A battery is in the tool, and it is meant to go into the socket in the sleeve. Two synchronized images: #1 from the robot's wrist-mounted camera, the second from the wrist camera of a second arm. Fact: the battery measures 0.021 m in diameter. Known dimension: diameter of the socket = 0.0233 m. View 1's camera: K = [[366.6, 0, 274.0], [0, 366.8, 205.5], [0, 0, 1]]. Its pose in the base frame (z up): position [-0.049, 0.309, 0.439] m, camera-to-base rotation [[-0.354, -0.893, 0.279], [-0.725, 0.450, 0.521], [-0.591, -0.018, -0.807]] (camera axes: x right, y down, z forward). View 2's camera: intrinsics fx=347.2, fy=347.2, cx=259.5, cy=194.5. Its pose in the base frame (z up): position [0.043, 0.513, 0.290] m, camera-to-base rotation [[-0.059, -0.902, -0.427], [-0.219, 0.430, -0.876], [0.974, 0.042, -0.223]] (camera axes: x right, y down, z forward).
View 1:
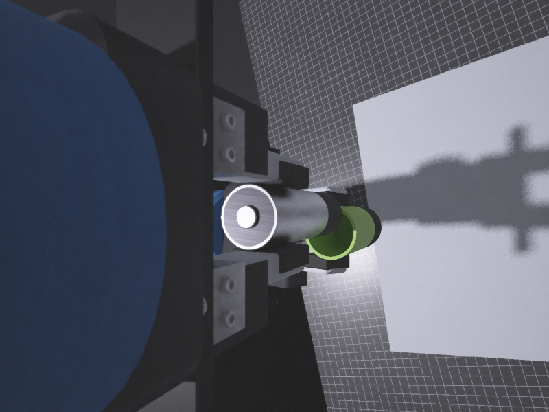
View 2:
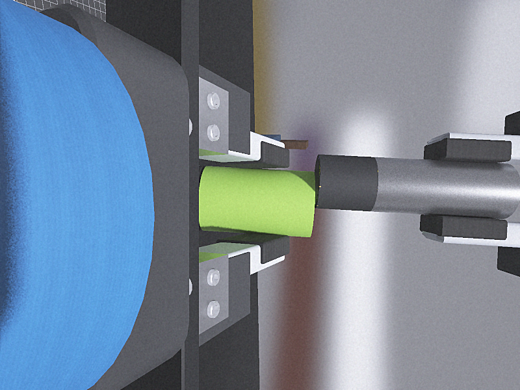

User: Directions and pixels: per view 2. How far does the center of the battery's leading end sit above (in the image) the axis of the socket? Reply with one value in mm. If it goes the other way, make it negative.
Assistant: +9
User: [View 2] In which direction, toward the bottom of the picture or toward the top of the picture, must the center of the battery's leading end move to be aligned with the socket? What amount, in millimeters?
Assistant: 9 mm down
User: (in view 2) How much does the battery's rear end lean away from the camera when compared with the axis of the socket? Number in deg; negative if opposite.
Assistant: 0
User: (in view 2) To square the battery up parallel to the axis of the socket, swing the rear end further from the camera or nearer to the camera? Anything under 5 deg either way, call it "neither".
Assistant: neither
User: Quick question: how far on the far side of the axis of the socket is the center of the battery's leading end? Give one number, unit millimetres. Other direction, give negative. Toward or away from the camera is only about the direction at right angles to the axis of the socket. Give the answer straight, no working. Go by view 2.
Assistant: -4
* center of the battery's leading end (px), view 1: [321, 214]
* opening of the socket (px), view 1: [329, 232]
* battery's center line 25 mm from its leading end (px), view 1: [301, 214]
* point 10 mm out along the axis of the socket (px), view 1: [322, 234]
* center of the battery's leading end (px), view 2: [315, 181]
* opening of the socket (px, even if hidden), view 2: [311, 204]
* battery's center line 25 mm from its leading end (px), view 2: [381, 184]
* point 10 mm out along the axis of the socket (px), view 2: [336, 205]
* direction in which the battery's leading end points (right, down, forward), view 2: [-1.00, -0.06, 0.06]
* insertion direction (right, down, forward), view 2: [-1.00, -0.06, 0.06]
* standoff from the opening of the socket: 1 mm
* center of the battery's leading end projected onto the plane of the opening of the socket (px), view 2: [313, 181]
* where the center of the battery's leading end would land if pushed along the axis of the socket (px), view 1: [322, 214]
